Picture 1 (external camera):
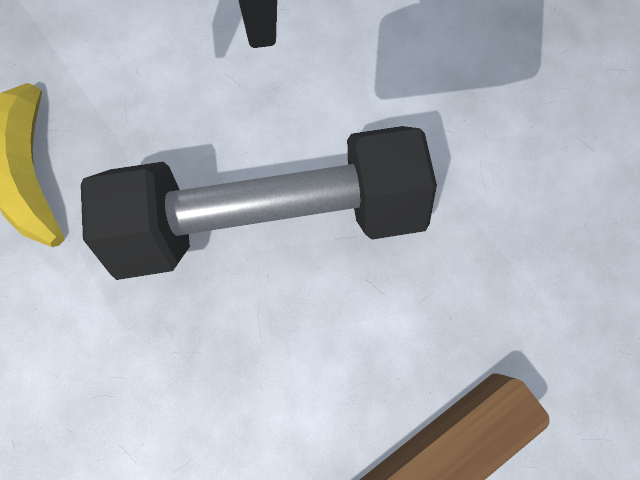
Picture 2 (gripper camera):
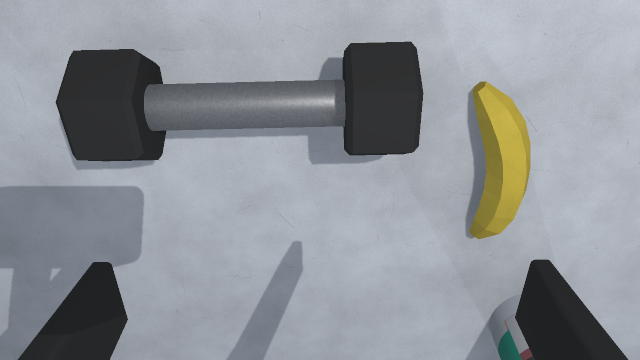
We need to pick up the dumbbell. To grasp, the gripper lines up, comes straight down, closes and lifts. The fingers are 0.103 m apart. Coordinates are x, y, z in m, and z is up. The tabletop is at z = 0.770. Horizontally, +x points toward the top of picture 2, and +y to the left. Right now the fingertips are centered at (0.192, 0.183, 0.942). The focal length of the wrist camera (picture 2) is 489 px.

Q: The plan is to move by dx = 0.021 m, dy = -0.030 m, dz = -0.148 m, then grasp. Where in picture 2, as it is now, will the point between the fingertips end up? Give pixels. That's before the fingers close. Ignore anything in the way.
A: (381, 45)

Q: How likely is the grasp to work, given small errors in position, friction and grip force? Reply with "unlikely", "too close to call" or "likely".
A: too close to call

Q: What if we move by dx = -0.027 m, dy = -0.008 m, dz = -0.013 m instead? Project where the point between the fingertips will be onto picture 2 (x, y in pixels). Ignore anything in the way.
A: (346, 327)

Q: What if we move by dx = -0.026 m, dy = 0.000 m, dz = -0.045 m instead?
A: (320, 255)

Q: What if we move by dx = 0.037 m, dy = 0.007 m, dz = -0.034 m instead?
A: (295, 104)

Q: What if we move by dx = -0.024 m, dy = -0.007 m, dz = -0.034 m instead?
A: (342, 273)
